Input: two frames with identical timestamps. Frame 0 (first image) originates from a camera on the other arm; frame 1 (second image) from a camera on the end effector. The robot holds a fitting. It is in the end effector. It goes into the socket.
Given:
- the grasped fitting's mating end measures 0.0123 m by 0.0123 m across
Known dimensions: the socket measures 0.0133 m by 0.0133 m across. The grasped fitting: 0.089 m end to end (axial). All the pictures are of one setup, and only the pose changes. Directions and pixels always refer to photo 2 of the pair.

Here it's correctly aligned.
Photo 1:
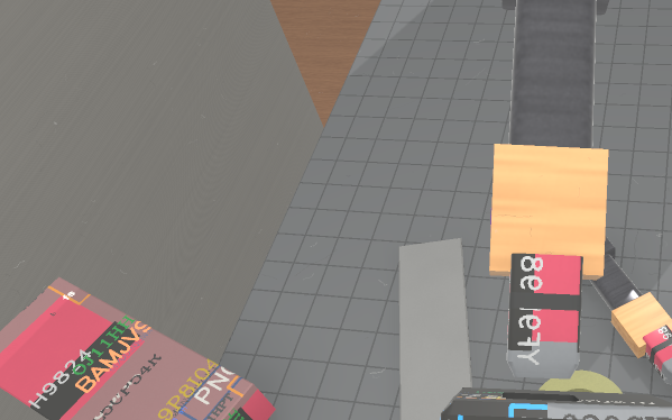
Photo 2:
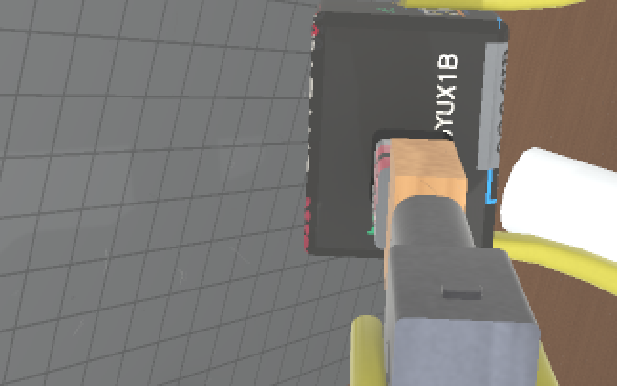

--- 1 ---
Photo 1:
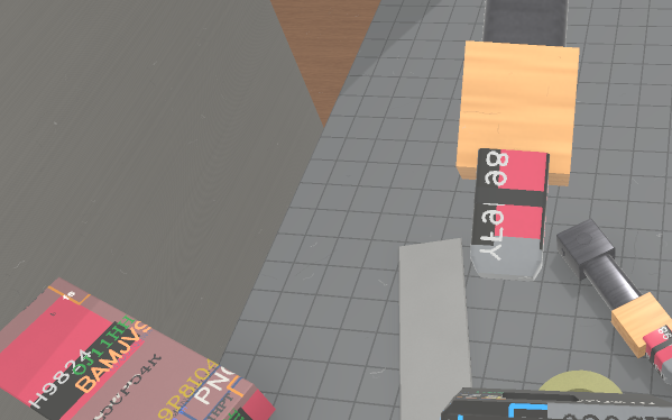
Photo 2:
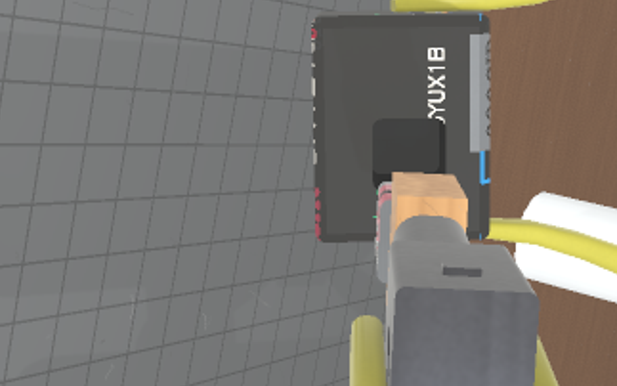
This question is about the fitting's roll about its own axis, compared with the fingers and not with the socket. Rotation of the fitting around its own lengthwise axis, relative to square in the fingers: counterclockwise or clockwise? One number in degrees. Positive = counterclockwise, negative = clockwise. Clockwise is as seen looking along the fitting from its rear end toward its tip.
0.0

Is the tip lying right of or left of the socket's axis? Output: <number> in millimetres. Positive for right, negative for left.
-0.1

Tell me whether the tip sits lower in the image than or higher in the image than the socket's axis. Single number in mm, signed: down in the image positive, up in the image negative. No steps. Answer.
+6.9

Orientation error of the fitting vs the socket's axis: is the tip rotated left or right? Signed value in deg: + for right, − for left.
+0.2

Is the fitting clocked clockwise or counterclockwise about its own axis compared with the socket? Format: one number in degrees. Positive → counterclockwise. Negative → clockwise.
-3.6
